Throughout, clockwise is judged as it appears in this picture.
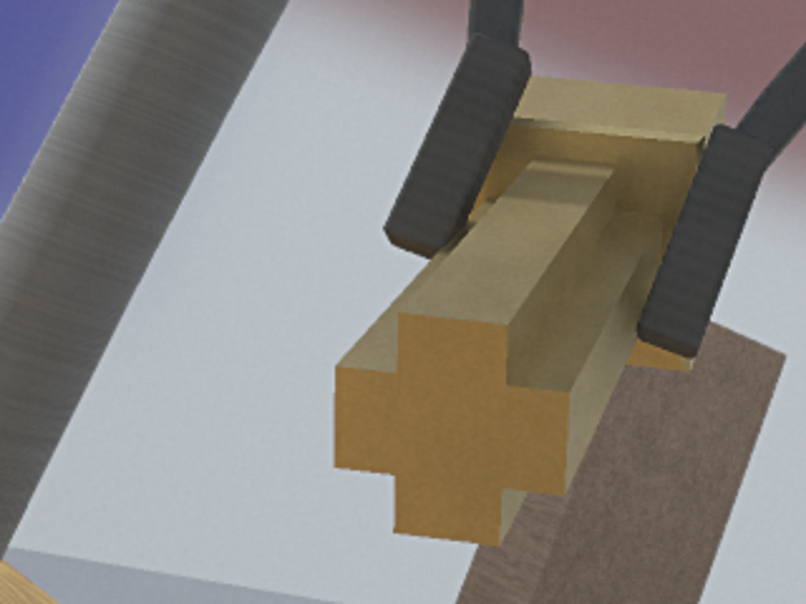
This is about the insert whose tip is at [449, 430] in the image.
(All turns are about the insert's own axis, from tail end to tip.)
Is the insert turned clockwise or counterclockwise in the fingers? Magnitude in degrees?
counterclockwise, 16°

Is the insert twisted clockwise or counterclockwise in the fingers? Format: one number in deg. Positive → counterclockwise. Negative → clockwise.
16
